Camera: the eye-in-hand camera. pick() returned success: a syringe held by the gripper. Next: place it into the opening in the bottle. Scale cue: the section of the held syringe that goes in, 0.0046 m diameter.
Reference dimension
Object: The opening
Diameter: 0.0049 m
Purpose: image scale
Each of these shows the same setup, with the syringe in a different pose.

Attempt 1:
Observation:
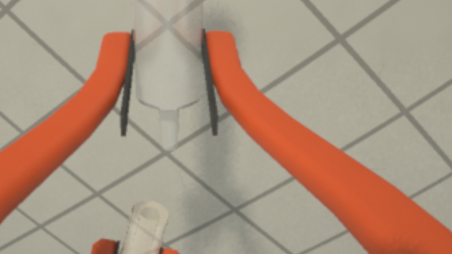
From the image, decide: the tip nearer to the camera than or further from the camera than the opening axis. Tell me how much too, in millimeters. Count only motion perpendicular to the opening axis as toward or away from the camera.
nearer, 1.9 mm

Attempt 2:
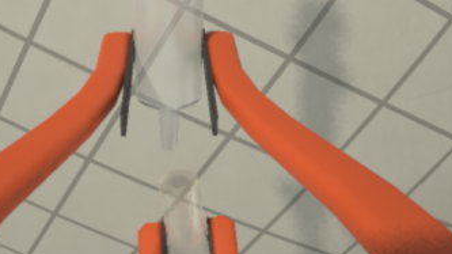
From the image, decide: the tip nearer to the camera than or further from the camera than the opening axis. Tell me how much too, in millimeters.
nearer, 0.4 mm

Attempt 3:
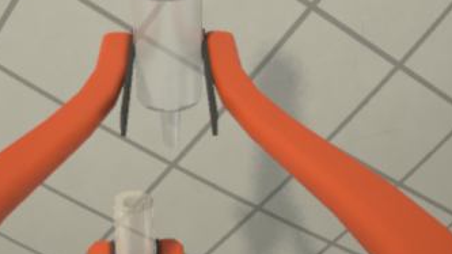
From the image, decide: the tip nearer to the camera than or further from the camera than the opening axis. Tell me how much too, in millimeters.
further, 0.4 mm

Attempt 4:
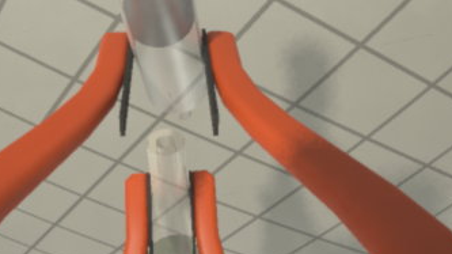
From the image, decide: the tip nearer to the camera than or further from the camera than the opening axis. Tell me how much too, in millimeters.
further, 0.4 mm
